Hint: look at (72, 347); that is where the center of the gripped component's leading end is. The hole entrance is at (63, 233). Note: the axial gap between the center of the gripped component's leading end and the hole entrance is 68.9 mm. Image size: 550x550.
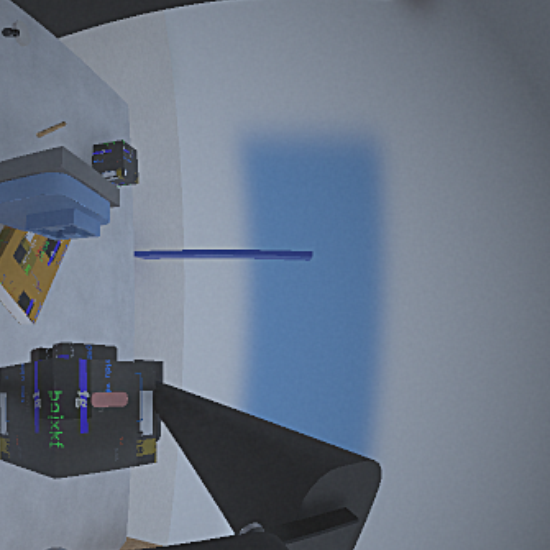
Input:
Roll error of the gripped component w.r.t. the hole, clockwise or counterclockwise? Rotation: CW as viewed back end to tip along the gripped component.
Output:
counterclockwise
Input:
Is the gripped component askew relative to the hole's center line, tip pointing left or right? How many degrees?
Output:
3° left
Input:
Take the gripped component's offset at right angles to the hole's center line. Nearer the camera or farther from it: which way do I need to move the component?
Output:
Farther from it.
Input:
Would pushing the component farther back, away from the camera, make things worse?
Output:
No
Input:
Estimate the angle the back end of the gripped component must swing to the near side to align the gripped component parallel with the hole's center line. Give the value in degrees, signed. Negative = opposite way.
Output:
-10
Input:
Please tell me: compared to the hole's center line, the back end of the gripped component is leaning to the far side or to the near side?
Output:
near side
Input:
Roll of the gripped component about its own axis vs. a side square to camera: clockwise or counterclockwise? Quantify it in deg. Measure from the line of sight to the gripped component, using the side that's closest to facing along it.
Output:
33° clockwise
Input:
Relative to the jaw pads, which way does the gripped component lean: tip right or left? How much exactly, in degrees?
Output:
0°
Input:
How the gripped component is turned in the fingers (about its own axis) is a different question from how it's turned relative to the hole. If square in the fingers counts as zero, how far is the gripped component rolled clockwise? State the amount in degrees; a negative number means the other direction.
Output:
26
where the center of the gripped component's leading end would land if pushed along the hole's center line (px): (77, 194)
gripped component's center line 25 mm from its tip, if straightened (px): (70, 403)
